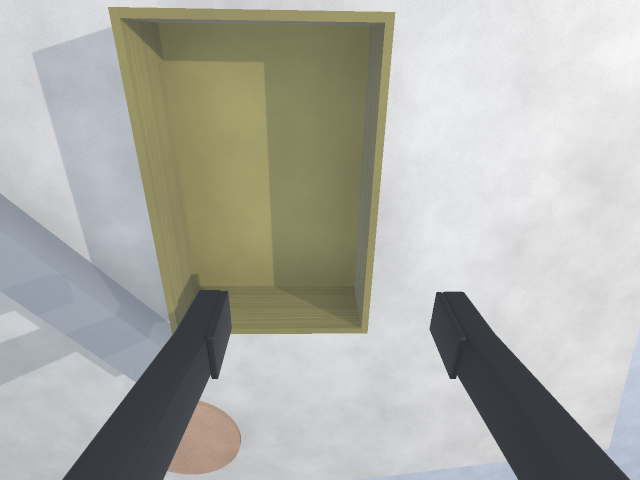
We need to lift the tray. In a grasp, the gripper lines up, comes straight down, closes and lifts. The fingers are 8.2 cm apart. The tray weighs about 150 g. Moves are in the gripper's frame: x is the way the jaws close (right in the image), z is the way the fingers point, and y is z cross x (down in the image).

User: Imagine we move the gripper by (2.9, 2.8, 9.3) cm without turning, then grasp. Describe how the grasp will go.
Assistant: It's held firmly, and lifts cleanly.

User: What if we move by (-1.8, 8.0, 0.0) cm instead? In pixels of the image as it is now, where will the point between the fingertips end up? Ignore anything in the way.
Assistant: (290, 441)

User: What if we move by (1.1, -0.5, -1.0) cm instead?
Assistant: (361, 316)

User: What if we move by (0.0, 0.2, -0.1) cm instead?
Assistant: (332, 315)

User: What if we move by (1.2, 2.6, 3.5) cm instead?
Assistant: (350, 309)
